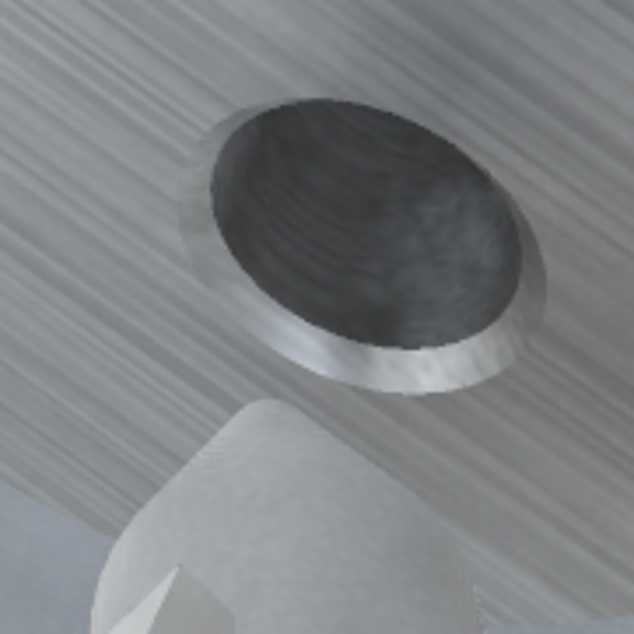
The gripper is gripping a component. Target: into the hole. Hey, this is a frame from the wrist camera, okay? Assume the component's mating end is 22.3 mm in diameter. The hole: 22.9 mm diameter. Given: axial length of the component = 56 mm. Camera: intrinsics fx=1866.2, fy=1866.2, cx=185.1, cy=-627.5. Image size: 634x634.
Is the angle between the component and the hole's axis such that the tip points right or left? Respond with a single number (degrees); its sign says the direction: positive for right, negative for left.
-12
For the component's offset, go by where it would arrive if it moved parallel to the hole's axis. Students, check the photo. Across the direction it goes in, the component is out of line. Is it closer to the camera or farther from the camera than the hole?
Farther
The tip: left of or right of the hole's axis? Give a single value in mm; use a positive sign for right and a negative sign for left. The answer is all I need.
-1.9
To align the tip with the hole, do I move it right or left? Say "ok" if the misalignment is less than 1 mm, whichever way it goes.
right
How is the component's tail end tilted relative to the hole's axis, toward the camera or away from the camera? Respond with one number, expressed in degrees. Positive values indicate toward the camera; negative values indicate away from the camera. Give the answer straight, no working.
26
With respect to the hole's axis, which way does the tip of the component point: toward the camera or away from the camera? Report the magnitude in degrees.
26° away
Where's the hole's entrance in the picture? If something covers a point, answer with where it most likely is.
[356, 249]
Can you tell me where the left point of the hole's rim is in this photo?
[205, 189]
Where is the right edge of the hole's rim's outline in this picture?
[512, 312]
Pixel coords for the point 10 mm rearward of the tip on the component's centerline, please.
[276, 532]
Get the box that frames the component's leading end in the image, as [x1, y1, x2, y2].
[228, 399, 310, 480]
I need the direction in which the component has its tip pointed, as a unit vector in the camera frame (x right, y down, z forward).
[0.00, 0.00, 1.00]
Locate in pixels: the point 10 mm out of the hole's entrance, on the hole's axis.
[321, 367]
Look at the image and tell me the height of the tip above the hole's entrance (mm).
11.5
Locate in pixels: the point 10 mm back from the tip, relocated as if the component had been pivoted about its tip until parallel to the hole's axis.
[226, 579]
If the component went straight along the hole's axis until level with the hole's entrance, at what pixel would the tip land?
[312, 302]
